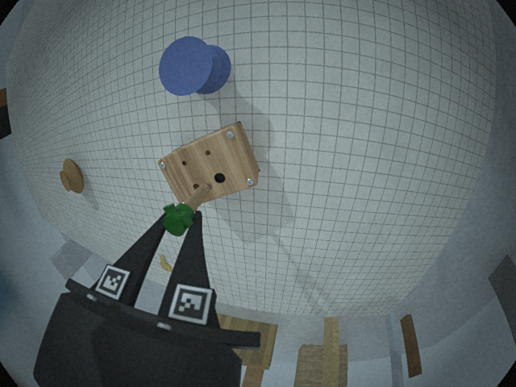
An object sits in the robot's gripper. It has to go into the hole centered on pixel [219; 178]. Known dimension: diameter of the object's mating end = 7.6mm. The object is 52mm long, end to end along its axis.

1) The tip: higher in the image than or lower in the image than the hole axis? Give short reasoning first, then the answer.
Tip at (208, 186), hole at (219, 178)
Gap along the axis ≈ 7.5 mm
Pushed straight in, it lands at (210, 182)
Its miss has a component of 4.1 px toward the bottom of the picture
Scale that way ≈ 1.18 px/mm
Offset = 4.1 / 1.18 = 3.5 mm
=> lower
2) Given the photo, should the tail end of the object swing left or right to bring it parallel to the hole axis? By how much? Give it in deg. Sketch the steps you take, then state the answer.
Tip at (208, 186)
50 mm back along its center line: (175, 224)
If it were straight, that would be at (184, 224)
The difference has a component of 9.3 px left
At about 1.63 px/mm, that's 9.3 / 1.63 = 5.7 mm
Its tail end leans asin(5.7 / 50) = 7° that way, so its tip points right
=> right, 7 degrees
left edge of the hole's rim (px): (214, 178)
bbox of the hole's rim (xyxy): [214, 173, 224, 183]
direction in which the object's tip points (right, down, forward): [0.15, -0.45, 0.88]
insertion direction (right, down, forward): [0.04, -0.45, 0.89]
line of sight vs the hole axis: 26 degrees
